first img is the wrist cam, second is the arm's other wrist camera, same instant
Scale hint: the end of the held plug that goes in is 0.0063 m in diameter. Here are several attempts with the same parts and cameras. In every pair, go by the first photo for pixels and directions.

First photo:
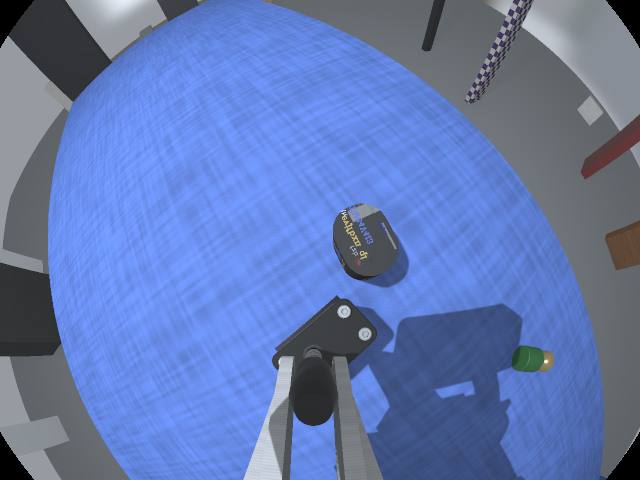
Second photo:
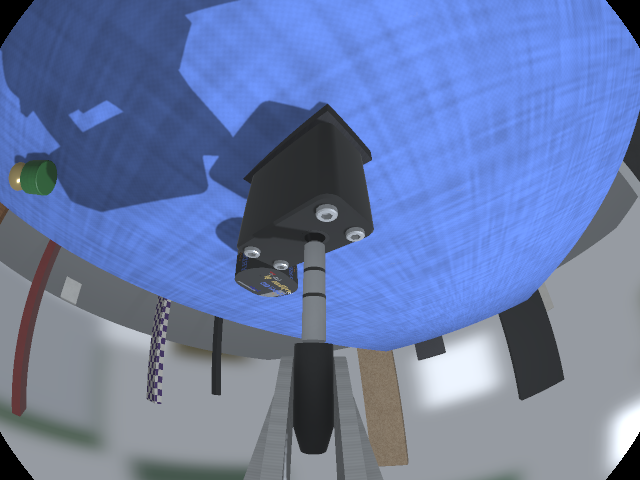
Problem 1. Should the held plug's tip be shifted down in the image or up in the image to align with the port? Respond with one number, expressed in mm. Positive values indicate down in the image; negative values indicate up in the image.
0.0
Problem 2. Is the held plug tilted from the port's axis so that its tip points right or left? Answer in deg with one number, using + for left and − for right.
0.0
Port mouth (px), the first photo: [313, 354]
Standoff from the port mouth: 2.2 mm

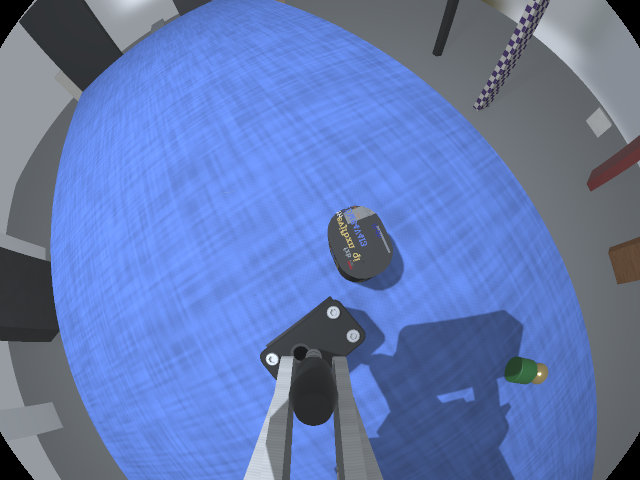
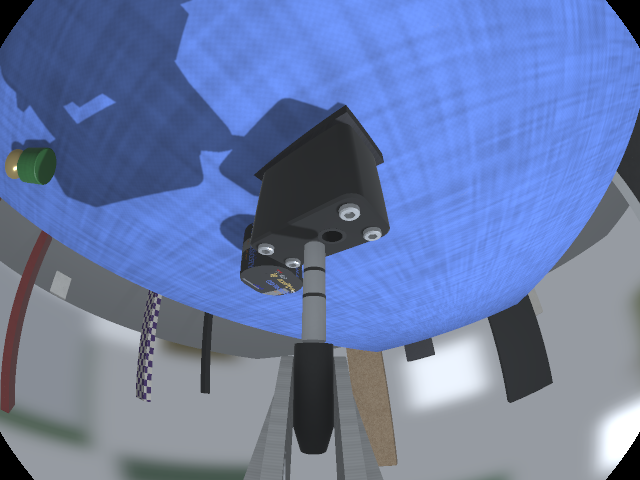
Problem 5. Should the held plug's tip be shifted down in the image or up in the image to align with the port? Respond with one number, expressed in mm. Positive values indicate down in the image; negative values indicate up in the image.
-0.4
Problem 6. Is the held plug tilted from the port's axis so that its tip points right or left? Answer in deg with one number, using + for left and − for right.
0.0
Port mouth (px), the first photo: [300, 353]
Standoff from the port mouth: 3.1 mm

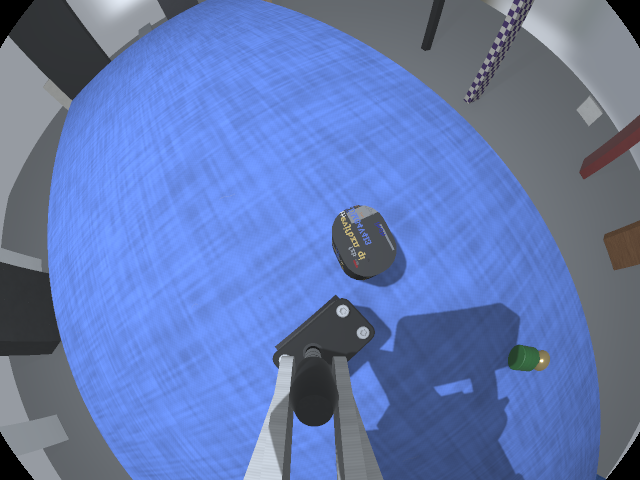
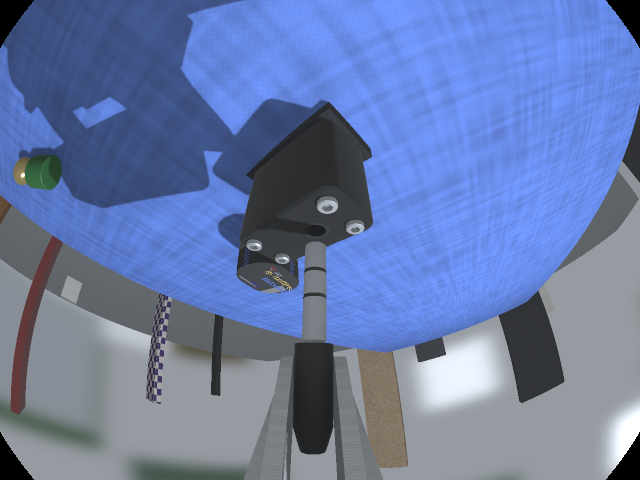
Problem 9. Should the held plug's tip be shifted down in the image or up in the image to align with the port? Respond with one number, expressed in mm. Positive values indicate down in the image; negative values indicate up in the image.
-0.1
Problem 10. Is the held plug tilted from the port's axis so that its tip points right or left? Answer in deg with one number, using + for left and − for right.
0.0
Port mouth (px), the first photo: [313, 353]
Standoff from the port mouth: 5.1 mm
